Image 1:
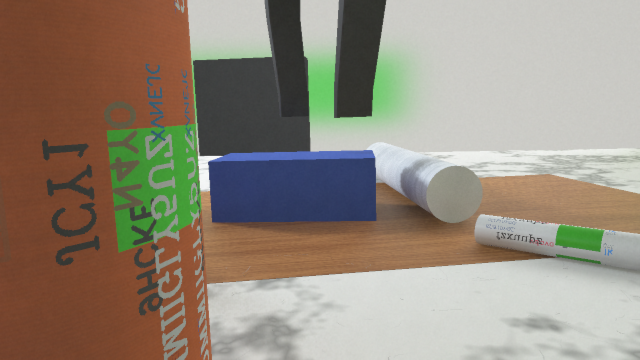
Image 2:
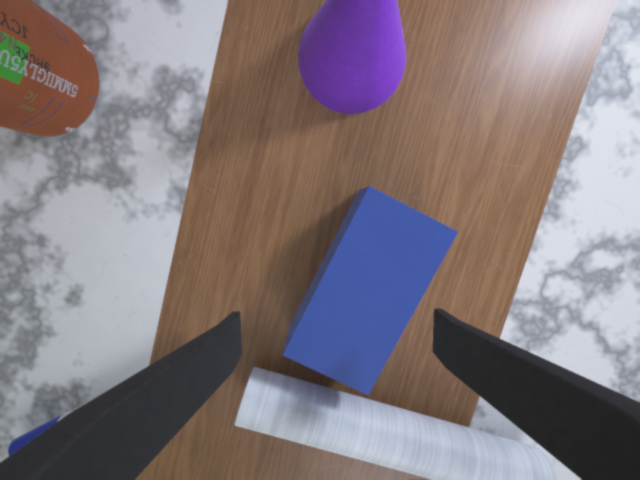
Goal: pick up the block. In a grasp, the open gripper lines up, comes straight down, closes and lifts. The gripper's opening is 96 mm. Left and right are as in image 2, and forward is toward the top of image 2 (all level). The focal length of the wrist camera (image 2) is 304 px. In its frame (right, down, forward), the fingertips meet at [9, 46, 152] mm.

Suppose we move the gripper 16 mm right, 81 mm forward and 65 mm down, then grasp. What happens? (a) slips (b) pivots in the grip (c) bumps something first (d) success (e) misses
a

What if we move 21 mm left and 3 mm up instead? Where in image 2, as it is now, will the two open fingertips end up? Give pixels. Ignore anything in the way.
[196, 336] and [392, 333]

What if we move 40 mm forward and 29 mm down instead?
[251, 246] and [417, 244]

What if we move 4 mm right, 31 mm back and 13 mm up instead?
[244, 408] and [448, 404]

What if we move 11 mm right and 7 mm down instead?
[265, 328] and [448, 325]

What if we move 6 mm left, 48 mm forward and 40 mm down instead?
[245, 230] and [402, 228]

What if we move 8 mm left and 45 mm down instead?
[246, 304] and [394, 302]

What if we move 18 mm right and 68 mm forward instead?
[274, 195] and [476, 193]
